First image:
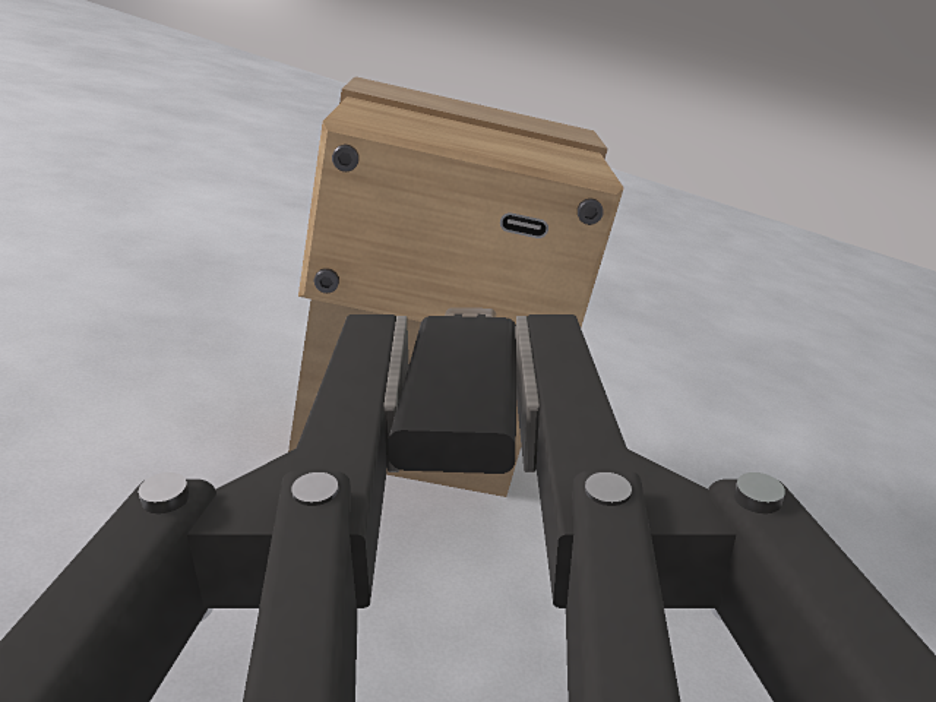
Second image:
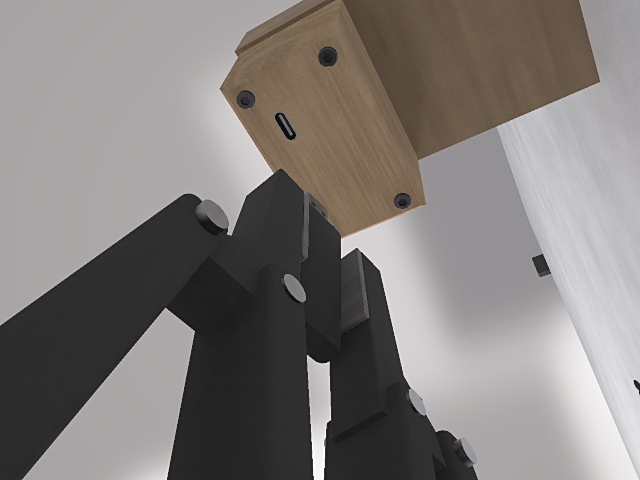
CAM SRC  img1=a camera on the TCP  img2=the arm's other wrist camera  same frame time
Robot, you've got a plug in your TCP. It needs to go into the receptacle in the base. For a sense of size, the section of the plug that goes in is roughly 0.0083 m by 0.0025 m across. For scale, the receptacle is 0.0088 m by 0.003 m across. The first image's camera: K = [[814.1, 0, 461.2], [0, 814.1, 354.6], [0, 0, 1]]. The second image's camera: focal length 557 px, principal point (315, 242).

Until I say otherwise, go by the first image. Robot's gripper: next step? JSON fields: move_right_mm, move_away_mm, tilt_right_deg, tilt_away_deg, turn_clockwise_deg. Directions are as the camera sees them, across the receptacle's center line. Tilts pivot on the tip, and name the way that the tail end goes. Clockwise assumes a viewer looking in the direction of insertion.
{"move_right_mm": 10.8, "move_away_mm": -3.8, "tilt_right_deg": 3, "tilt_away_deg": 1, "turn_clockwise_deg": 12}
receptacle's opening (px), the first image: (524, 225)
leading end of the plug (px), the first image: (470, 314)
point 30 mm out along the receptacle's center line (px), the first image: (534, 278)
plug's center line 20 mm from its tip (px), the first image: (463, 368)
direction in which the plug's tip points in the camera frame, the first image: [0.06, -0.42, 0.90]
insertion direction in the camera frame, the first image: [0.01, -0.43, 0.90]
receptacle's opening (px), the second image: (285, 126)
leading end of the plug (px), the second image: (314, 204)
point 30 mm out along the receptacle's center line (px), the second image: (271, 177)
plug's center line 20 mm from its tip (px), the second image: (311, 258)
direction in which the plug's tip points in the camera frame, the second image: [0.04, -0.61, 0.79]
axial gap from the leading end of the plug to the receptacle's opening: 0.034 m
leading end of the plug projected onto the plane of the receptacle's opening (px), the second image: (322, 142)
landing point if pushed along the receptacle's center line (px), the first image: (471, 249)
